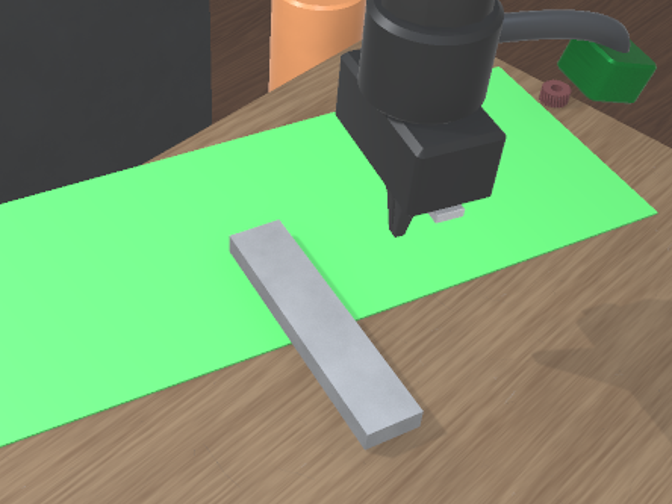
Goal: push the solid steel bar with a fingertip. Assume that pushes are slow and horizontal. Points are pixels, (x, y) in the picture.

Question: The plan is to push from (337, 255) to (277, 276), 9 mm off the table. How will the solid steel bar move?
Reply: It slides, and turns counterclockwise by about 15° (seen from above).
